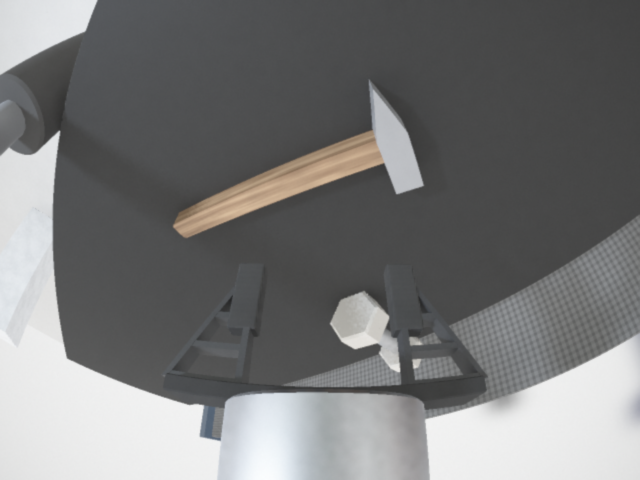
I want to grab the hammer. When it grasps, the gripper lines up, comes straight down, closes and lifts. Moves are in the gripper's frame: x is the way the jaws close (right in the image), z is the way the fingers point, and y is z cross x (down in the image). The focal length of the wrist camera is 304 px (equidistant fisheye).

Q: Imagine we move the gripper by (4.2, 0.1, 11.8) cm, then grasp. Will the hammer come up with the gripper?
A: Yes

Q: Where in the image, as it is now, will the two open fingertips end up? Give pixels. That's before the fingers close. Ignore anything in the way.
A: (351, 134) and (418, 137)

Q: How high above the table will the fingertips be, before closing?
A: 1.2 cm
